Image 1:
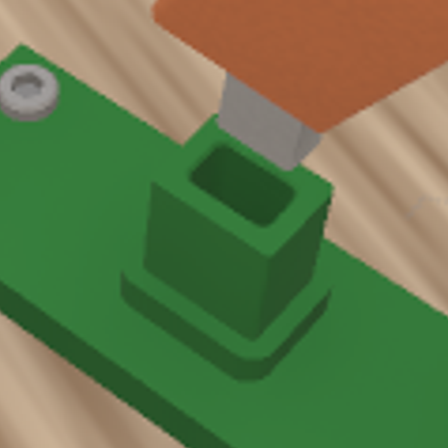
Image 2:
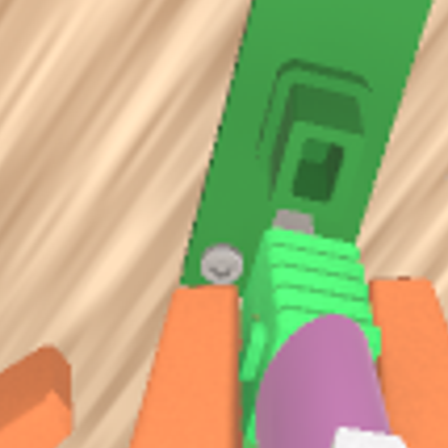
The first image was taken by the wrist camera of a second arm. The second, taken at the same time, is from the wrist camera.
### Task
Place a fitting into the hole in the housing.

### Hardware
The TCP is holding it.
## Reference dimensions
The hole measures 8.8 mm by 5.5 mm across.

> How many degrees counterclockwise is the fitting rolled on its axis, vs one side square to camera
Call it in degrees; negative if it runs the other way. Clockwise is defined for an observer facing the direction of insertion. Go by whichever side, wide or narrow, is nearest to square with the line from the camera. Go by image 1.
-27.3
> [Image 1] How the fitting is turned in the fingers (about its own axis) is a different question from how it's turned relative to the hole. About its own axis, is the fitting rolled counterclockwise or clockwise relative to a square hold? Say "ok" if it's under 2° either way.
Clockwise
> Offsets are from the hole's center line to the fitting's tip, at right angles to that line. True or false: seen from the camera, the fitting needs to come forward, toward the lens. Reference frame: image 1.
False
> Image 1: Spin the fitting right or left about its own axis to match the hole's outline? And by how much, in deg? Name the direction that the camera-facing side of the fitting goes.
1.4° right
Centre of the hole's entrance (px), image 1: (242, 182)
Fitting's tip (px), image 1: (267, 135)
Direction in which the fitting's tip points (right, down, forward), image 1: [0.00, 0.60, 0.80]
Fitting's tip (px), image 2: (286, 236)
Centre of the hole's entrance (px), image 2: (317, 172)
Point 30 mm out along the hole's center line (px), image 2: (328, 291)
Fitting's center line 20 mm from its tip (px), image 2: (301, 328)
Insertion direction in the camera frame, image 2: [-0.05, -0.36, 0.93]
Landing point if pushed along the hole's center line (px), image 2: (285, 189)
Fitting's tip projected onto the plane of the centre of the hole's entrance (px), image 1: (250, 228)
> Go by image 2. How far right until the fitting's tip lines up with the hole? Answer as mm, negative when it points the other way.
4.5
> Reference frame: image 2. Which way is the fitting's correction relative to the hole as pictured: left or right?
Right
